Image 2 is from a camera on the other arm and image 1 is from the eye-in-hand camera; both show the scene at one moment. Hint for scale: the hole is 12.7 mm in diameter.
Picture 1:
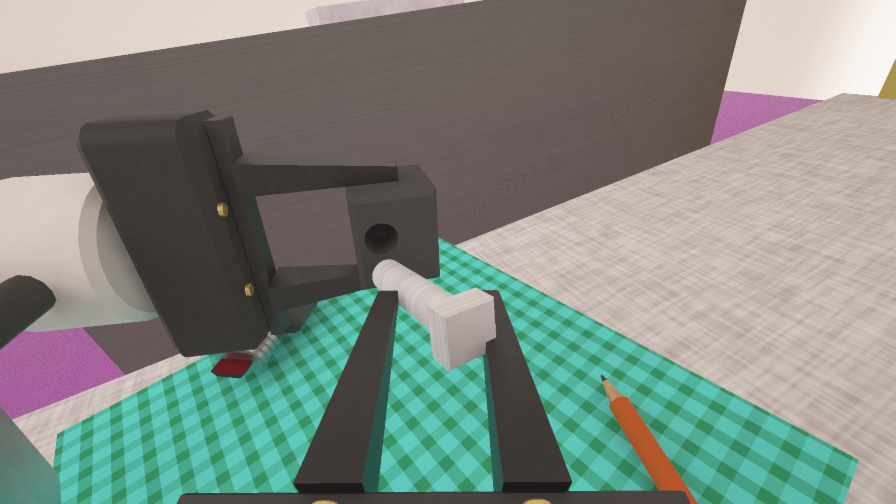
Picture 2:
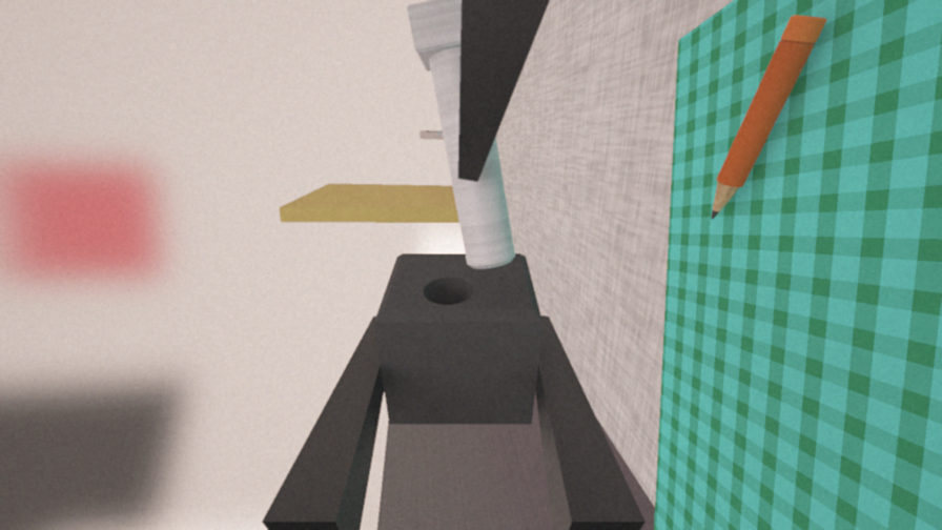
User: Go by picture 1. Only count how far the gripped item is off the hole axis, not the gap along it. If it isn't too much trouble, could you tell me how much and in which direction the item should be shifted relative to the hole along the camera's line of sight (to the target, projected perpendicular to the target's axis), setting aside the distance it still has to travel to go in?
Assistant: 10.7 mm toward the camera
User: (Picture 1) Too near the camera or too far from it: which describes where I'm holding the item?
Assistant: Too far from it.
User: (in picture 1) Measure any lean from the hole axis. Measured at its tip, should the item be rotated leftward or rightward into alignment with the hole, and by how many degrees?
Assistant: Rightward, 18°
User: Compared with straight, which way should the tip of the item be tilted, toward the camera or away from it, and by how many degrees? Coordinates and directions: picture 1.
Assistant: Toward the camera, 9°
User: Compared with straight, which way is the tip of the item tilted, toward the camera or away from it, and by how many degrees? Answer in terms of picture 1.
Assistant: Away from the camera, 9°
